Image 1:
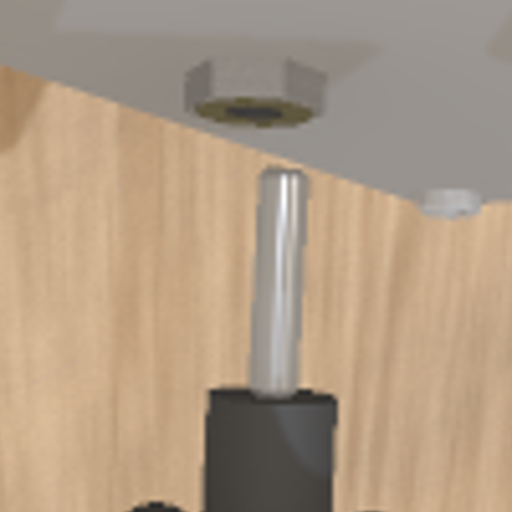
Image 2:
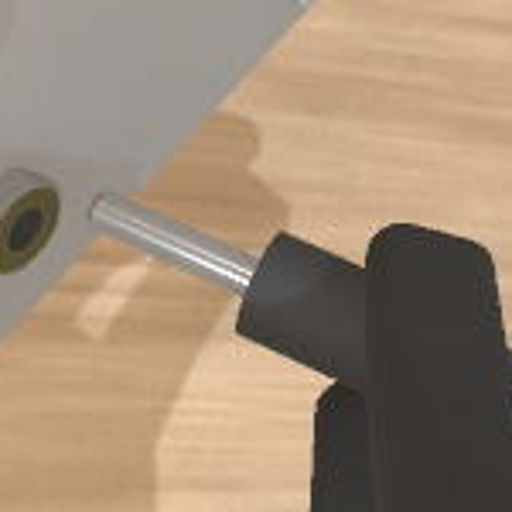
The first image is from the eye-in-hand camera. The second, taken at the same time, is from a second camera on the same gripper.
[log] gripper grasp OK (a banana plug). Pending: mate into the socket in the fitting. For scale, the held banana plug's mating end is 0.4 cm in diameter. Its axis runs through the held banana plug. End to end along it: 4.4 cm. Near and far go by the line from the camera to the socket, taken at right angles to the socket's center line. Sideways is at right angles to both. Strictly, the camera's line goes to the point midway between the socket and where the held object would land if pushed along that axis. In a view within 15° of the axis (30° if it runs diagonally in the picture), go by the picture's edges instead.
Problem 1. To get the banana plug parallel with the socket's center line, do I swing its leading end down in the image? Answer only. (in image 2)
no
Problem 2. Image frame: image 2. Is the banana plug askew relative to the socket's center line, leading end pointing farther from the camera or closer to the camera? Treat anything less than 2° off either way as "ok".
closer
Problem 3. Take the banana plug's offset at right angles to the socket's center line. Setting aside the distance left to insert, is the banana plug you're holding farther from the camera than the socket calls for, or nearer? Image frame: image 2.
Farther
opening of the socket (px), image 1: (254, 112)
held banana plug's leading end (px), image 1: (284, 168)
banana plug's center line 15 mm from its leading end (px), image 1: (274, 357)
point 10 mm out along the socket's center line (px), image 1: (249, 241)
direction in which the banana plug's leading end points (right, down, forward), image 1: [0.05, -1.00, -0.08]
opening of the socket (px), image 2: (25, 229)
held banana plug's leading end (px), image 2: (94, 206)
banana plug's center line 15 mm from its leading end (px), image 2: (232, 269)
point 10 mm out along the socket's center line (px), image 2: (102, 280)
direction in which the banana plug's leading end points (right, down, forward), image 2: [-0.91, -0.36, 0.21]
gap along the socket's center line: 3.0 mm
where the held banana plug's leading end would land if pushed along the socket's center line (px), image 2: (72, 191)
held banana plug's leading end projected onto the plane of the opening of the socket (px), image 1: (286, 130)
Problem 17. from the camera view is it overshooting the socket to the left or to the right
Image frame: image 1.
to the right
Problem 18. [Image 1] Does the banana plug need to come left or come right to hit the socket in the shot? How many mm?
Left, 2.5 mm
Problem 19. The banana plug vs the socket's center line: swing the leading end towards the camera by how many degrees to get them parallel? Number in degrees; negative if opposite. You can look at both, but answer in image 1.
-14.5
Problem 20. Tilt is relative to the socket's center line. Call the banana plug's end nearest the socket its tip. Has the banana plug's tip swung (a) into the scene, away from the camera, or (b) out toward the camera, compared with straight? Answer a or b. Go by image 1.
b
